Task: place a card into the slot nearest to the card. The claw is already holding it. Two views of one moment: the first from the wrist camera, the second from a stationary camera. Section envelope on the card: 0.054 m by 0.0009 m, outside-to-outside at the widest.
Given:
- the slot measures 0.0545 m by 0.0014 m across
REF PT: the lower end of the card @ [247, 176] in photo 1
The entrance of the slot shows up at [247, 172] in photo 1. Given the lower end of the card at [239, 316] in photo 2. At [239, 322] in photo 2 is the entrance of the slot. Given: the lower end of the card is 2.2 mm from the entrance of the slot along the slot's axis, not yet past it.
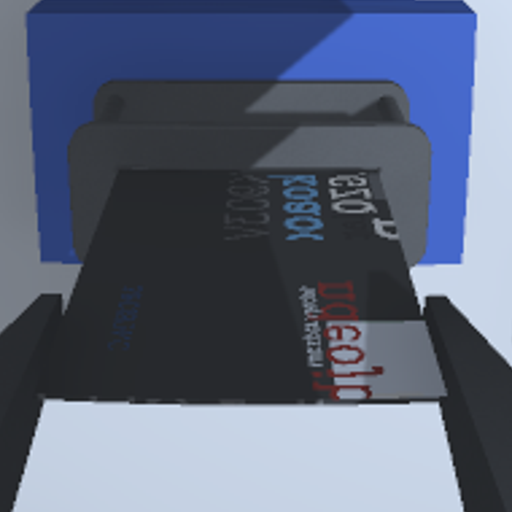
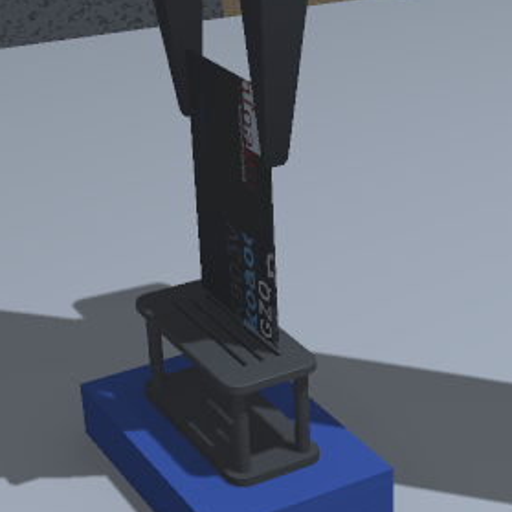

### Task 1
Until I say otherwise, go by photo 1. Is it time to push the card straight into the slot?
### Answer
Yes. It's lined up and straight, so push it straight in.
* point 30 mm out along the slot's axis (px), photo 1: [245, 228]
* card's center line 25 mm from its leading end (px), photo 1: [246, 223]
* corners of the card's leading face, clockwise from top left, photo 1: [123, 173], [372, 173], [372, 177], [124, 177]
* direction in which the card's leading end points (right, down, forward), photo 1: [0.01, -0.20, 0.98]
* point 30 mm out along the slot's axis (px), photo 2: [234, 240]
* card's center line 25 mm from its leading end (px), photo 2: [235, 248]
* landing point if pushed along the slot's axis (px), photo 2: [239, 322]
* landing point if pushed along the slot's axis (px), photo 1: [247, 172]
